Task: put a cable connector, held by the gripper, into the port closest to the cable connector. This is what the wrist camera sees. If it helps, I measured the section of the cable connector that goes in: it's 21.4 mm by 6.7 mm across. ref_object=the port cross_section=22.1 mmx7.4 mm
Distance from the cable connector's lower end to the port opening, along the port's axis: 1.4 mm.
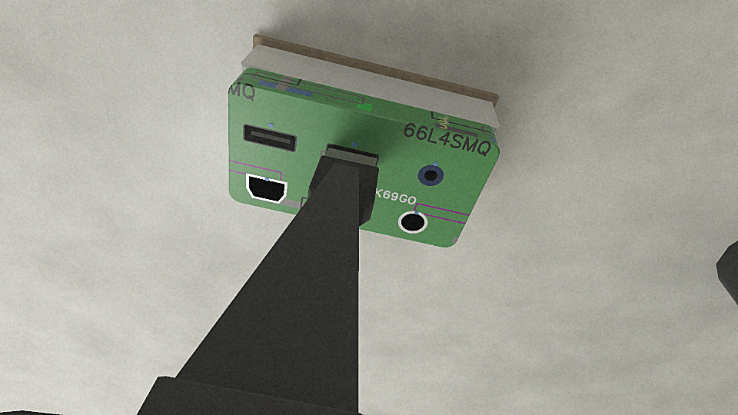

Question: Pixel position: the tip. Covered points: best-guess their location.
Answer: (351, 159)

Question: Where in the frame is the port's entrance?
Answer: (351, 157)

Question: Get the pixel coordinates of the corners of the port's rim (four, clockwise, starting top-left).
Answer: (327, 144), (377, 155), (374, 169), (325, 158)

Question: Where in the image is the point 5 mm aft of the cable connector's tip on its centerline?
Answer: (350, 164)

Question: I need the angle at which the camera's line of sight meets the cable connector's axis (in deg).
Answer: 29.0°

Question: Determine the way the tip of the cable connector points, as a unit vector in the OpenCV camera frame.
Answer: [0.09, -0.57, 0.82]

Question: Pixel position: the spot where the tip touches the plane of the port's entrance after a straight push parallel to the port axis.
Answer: (351, 157)

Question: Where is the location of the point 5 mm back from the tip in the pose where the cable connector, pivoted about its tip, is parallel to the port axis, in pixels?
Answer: (350, 165)

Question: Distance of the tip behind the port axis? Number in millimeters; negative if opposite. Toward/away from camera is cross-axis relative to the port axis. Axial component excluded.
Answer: 0.2

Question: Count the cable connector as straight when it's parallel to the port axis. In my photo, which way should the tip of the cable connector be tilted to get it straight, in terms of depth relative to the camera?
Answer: Toward the camera

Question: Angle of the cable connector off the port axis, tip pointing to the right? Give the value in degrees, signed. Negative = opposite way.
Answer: 0.8

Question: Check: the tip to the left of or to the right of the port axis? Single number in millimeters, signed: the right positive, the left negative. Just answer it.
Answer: 0.2
